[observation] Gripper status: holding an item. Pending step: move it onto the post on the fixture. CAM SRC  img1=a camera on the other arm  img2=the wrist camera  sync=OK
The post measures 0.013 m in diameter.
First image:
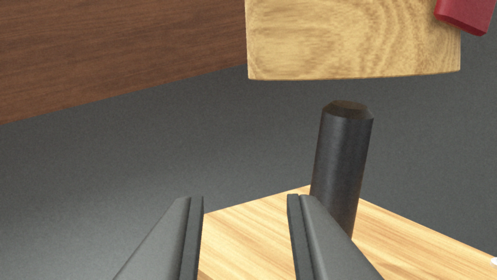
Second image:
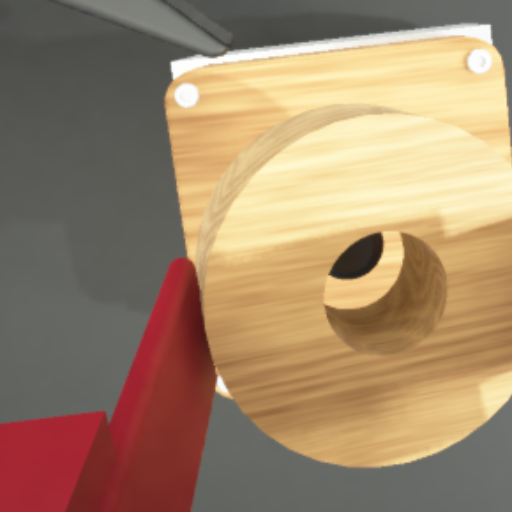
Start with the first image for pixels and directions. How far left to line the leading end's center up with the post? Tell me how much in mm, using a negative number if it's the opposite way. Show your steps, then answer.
Leading end at (350, 74), post at (349, 104)
Gap along the axis ≈ 7.7 mm
Pushed straight on, it lands at (345, 104)
Its miss has a component of 3.6 px left
Scale that way ≈ 4.04 px/mm
Offset = 3.6 / 4.04 = 0.9 mm
Answer: -0.9

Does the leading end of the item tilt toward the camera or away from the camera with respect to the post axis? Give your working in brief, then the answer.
If it were straight, the item would be seen about 81° from end-on
It's seen about 88° from end-on
Its tail end leans 88 - 81 = 7° away from the camera, so its leading end points toward the camera
Answer: toward

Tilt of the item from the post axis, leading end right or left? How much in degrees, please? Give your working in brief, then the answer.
Leading end at (350, 74)
10 mm back along its center line: (350, 32)
If it were straight, that would be at (357, 33)
The difference has a component of 7.7 px left
At about 4.17 px/mm, that's 7.7 / 4.17 = 1.8 mm
Its tail end leans asin(1.8 / 10) = 10° that way, so its leading end points right
Answer: 10° right
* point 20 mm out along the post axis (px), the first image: (363, 24)
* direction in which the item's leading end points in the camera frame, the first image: [0.05, 0.99, 0.15]
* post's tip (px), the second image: (347, 247)
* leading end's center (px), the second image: (351, 256)
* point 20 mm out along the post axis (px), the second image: (348, 283)
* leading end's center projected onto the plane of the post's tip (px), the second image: (350, 243)

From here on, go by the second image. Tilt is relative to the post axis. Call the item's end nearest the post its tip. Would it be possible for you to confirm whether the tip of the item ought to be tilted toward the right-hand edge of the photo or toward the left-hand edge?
It ought to be tilted toward the right-hand edge.

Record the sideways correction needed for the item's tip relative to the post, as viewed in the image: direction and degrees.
Right, 13°
